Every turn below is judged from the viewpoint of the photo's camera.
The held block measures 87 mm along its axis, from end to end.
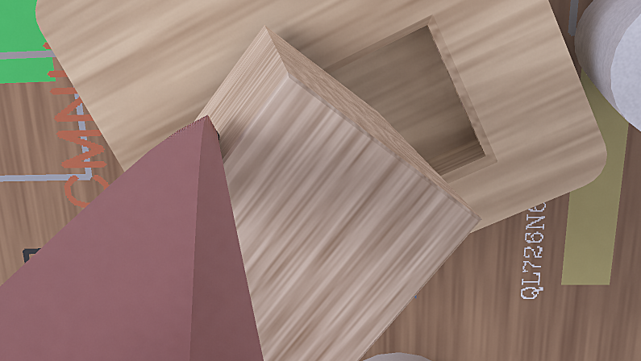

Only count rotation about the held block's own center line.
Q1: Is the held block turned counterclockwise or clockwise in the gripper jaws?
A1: Counterclockwise
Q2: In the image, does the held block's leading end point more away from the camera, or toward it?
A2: Away
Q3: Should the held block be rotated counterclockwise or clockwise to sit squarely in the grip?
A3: Clockwise
